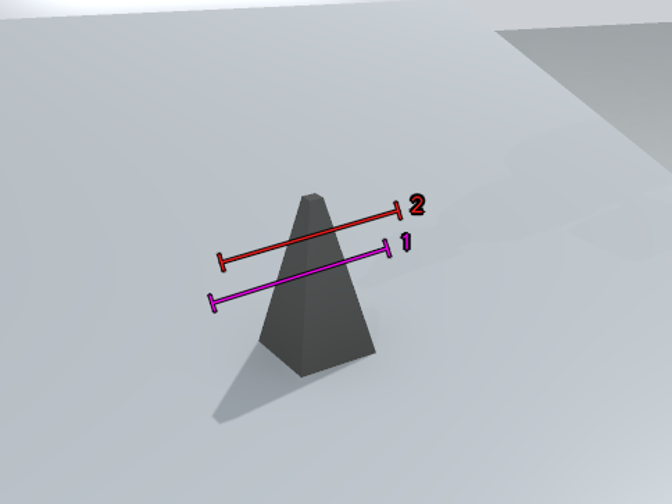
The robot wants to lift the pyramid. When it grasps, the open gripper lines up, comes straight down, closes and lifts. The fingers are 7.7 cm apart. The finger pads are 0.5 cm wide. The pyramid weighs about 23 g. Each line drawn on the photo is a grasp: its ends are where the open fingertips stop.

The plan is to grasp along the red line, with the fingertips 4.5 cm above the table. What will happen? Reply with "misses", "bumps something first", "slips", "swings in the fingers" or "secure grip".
secure grip
